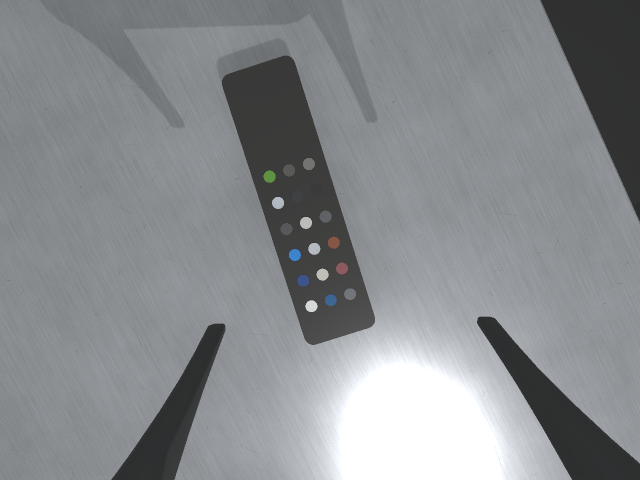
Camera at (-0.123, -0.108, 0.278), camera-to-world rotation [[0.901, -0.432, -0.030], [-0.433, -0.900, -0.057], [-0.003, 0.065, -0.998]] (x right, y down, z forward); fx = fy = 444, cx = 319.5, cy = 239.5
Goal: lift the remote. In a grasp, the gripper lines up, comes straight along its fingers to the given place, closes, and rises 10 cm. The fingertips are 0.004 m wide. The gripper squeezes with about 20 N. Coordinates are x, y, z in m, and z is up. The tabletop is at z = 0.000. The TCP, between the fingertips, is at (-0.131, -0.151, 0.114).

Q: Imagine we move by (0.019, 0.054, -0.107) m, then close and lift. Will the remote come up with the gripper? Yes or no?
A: Yes

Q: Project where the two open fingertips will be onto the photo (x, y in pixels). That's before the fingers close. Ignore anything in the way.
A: (251, 188) and (406, 184)

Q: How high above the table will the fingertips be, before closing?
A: 0.008 m

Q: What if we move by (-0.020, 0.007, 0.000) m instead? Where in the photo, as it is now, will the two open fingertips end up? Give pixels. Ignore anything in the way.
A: (170, 334) and (421, 327)

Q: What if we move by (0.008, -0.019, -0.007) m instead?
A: (270, 357) and (510, 351)

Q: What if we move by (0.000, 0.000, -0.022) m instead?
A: (236, 314) and (459, 308)

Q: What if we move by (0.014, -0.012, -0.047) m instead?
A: (283, 312) and (479, 307)

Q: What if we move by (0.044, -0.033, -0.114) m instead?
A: (349, 296) and (498, 292)

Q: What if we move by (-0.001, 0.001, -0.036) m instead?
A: (240, 305) and (447, 299)
